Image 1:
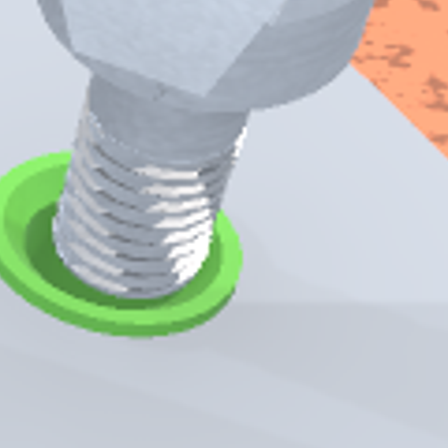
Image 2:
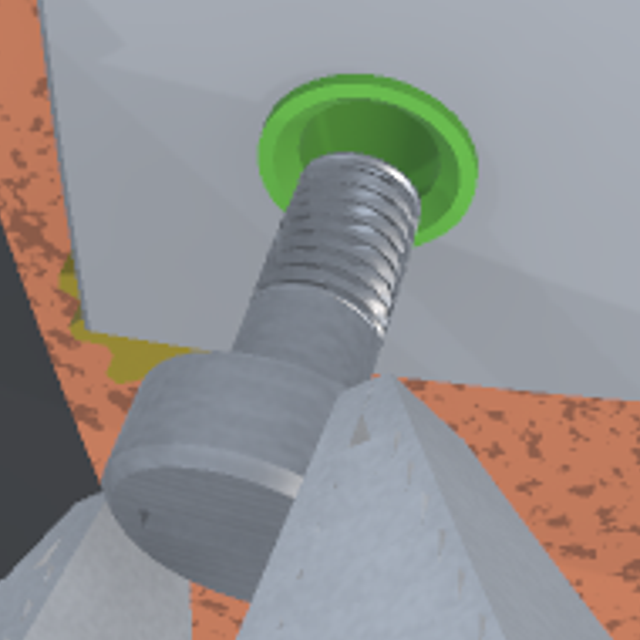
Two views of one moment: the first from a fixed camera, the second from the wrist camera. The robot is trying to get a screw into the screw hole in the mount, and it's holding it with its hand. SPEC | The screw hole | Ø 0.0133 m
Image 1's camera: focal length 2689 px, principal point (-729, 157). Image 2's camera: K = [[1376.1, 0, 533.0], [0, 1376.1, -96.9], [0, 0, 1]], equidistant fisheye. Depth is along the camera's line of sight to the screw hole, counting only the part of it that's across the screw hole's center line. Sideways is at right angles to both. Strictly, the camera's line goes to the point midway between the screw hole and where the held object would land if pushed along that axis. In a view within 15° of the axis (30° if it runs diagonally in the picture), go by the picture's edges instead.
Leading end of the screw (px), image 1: (126, 245)
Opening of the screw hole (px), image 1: (112, 234)
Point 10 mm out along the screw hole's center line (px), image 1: (141, 141)
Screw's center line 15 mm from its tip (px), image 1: (163, 117)
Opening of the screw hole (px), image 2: (366, 171)
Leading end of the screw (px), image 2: (361, 194)
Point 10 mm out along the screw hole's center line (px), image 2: (349, 247)
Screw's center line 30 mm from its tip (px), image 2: (267, 462)
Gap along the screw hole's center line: 1 mm
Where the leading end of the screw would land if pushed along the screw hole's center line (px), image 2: (362, 188)
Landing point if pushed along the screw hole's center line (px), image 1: (124, 252)

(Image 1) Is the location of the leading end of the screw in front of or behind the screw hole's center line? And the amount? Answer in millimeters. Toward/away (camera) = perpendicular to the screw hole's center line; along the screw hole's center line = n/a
In front, 2 mm

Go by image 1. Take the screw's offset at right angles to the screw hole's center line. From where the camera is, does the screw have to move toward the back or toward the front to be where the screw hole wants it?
back

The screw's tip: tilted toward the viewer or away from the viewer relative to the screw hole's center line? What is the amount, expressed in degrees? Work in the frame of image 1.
Away, 7.3 degrees
